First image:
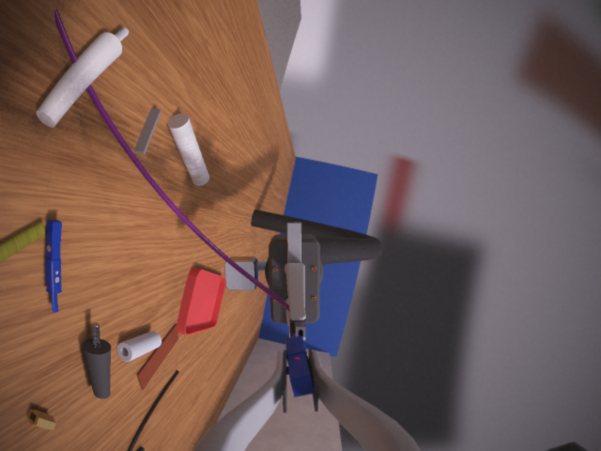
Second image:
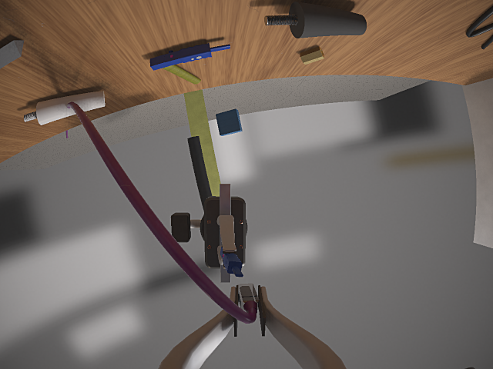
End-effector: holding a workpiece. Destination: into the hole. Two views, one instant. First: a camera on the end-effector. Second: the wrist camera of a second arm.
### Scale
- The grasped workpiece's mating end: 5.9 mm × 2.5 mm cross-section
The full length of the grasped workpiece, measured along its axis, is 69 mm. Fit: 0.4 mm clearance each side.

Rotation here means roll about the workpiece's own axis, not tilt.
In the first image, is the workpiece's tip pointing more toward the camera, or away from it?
Away
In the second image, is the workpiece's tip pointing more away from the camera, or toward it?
Toward
